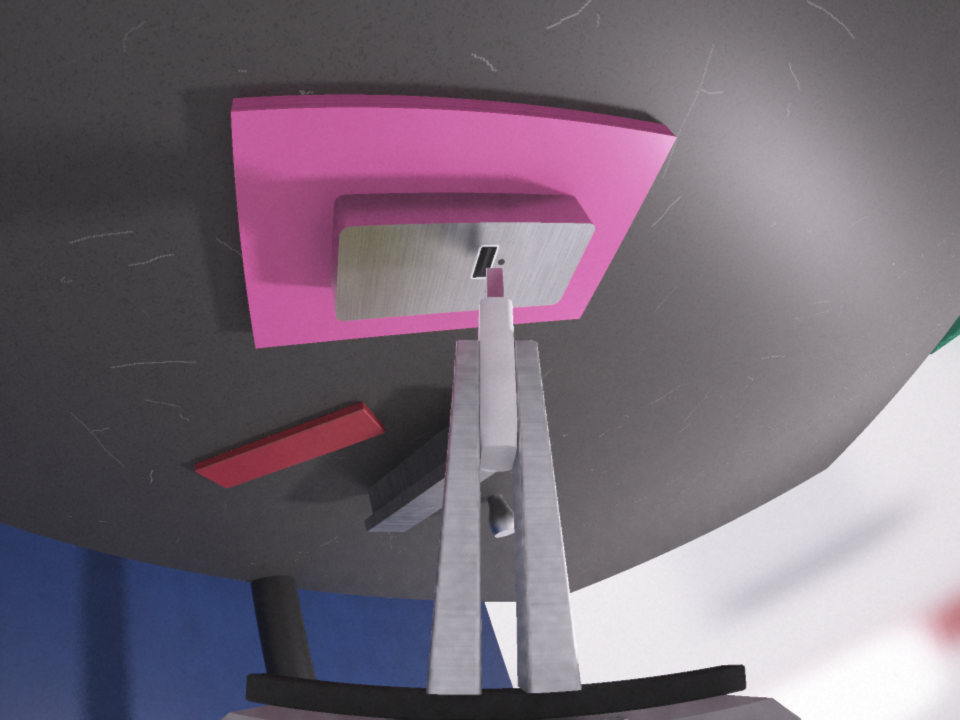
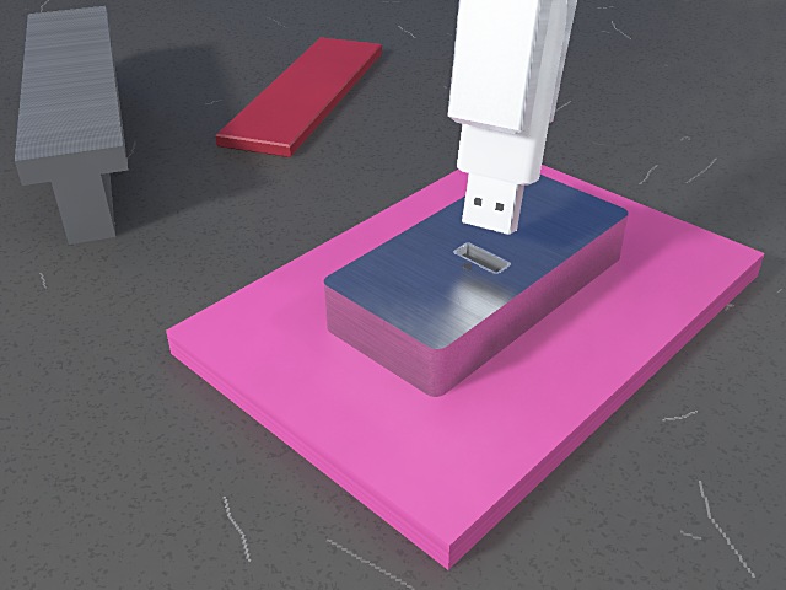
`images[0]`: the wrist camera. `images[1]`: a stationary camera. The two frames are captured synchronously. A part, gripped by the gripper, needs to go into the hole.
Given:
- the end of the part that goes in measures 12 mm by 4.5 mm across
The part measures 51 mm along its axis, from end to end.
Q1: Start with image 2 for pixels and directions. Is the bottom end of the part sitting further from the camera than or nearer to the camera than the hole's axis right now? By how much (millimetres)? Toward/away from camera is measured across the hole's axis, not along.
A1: Nearer, 0.3 mm
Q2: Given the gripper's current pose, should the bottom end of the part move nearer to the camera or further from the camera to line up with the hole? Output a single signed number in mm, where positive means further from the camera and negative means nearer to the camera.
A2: 0.3
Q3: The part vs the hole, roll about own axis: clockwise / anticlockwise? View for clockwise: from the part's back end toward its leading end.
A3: Anticlockwise
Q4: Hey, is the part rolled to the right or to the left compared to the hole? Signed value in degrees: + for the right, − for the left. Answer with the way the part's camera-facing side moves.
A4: 13
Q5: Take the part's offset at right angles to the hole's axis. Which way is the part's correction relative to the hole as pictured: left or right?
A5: Left
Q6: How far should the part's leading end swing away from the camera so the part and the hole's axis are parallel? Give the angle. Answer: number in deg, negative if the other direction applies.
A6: 16
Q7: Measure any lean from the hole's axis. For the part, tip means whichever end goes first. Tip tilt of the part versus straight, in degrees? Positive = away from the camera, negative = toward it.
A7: -16°
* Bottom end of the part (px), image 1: (493, 281)
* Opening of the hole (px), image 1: (484, 262)
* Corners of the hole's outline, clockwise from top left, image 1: (481, 246), (497, 246), (487, 277), (471, 277)
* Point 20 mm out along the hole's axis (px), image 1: (506, 314)
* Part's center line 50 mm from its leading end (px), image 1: (497, 453)
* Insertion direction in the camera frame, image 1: [-0.30, -0.79, 0.53]
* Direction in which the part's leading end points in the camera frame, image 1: [-0.01, -0.85, 0.53]
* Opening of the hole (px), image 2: (481, 257)
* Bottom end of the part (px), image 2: (489, 226)
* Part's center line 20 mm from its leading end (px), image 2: (502, 139)
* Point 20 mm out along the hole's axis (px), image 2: (487, 182)
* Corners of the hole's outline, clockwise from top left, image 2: (454, 252), (468, 243), (509, 263), (496, 272)
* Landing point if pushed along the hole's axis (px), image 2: (486, 259)
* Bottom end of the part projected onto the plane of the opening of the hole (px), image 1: (484, 259)
